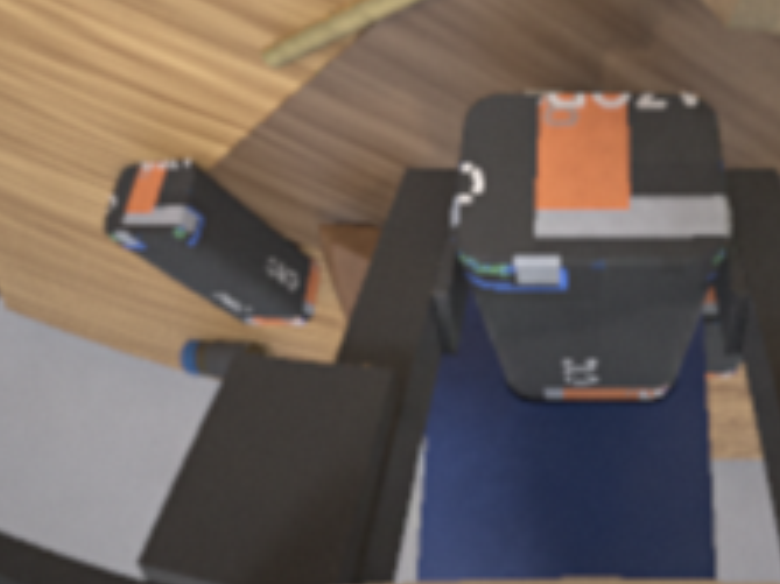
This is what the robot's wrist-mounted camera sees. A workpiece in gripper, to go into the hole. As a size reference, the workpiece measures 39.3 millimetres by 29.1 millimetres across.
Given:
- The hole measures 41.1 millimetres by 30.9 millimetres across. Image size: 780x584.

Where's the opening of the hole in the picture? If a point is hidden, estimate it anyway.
[591, 343]

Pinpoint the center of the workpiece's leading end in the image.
[591, 340]

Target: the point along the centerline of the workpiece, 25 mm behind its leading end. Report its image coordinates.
[591, 306]

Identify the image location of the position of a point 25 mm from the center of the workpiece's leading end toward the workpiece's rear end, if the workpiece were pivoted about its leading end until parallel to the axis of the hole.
[590, 306]

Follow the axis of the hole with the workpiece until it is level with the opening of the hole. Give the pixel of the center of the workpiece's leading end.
[591, 343]

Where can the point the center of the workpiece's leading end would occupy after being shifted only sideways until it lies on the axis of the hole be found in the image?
[591, 339]

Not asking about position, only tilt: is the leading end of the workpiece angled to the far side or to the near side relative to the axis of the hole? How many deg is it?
0°
